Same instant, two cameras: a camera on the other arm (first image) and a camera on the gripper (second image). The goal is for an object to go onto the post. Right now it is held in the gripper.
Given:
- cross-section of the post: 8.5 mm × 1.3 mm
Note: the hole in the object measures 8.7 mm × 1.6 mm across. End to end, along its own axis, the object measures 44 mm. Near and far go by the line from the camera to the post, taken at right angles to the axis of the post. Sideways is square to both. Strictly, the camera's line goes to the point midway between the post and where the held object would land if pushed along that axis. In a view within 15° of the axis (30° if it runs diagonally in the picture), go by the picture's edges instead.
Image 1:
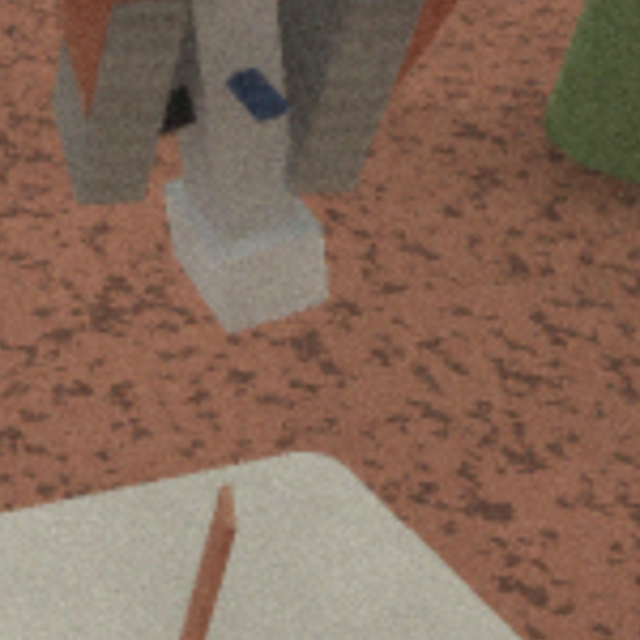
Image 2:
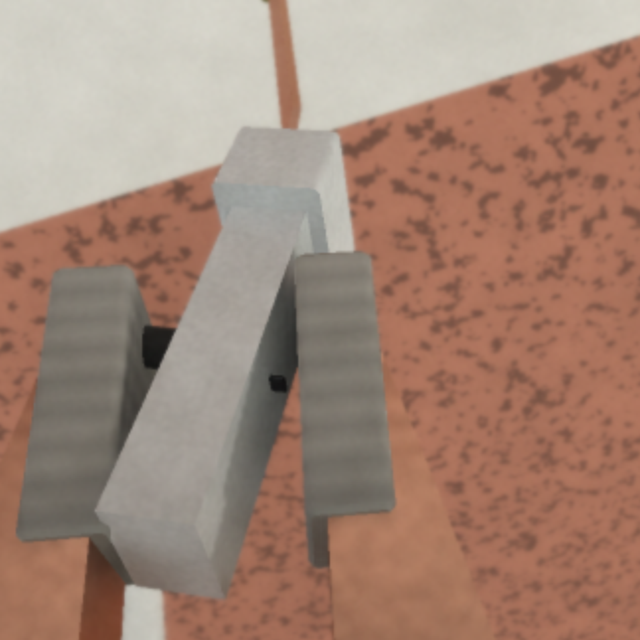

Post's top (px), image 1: (229, 506)
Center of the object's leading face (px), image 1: (248, 277)
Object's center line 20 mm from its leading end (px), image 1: (229, 124)
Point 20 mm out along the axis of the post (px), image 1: (267, 366)
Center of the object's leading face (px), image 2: (299, 191)
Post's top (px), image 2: (292, 131)
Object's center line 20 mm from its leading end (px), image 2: (250, 323)
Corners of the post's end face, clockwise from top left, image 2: (292, 107), (301, 108), (292, 154), (283, 154)
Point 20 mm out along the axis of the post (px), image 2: (303, 225)
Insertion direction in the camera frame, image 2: [-0.14, -0.64, 0.75]
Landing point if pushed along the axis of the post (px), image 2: (285, 70)
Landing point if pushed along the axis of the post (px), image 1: (202, 453)
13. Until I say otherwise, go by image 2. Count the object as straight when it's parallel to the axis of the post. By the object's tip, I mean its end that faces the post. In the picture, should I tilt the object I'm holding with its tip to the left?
Yes
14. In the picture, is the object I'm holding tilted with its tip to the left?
No
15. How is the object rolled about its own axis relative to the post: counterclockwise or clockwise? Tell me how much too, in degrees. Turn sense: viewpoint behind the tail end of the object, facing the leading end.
17° counterclockwise
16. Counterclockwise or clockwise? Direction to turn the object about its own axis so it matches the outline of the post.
Clockwise
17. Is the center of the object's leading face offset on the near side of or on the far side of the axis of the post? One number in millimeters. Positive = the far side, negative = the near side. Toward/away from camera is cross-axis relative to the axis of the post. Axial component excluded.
-10.5
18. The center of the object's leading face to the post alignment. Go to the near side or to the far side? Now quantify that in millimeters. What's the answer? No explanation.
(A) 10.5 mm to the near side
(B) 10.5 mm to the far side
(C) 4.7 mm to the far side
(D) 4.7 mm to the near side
B
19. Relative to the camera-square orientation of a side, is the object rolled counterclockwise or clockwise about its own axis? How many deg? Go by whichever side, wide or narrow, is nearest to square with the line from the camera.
23° counterclockwise
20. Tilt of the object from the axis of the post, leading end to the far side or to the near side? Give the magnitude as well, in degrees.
0°
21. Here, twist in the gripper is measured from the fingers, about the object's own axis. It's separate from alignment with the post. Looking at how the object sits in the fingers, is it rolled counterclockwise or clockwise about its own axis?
Counterclockwise
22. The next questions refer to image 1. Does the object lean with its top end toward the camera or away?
toward
